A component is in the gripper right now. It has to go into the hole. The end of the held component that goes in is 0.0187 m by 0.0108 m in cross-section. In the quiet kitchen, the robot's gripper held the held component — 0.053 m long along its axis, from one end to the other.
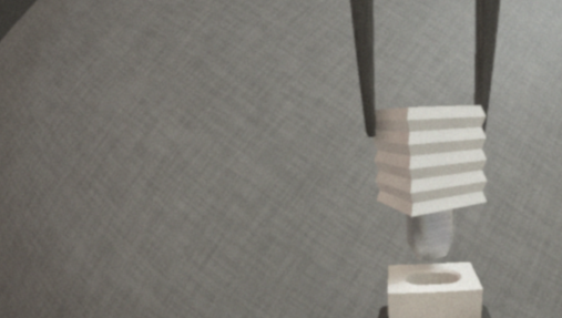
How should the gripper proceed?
Twist the component 26 degrees clockwise, as seen from its back end. Shift the component 8 mm toward the viewer. Then guide it straight in.
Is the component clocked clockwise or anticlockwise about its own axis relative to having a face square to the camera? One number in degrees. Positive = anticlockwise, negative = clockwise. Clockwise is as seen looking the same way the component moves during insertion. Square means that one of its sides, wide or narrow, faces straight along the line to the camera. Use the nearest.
31
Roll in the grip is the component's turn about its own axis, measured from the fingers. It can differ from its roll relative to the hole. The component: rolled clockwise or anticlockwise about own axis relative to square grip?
anticlockwise
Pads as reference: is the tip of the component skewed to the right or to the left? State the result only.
right
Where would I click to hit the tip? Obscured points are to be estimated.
[431, 255]
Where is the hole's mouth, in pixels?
[432, 276]
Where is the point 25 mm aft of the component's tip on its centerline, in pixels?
[429, 188]
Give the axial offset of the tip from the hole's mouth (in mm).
5 mm
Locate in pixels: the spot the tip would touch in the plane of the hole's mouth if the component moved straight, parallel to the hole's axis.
[431, 268]
